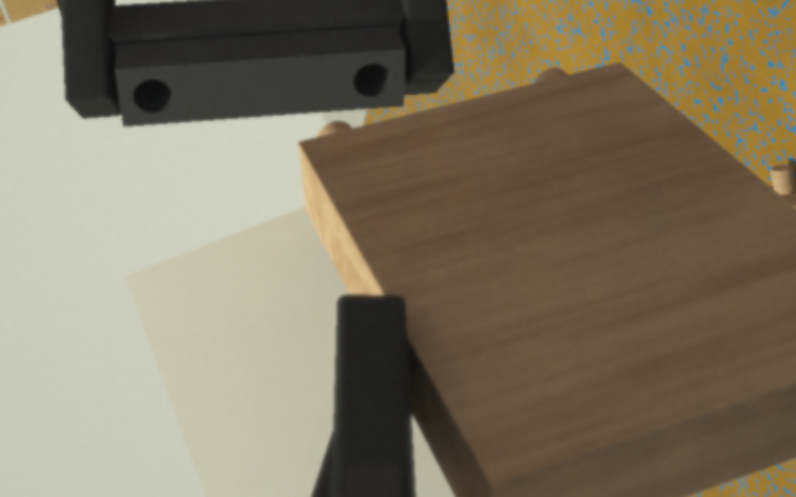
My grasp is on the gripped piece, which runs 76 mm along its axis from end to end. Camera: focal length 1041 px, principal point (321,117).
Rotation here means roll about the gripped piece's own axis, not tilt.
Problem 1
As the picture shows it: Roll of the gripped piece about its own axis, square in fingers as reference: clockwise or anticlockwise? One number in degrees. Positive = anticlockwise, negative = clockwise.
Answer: 4
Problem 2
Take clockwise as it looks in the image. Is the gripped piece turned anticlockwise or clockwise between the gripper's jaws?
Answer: anticlockwise
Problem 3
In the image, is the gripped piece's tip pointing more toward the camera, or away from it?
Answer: away
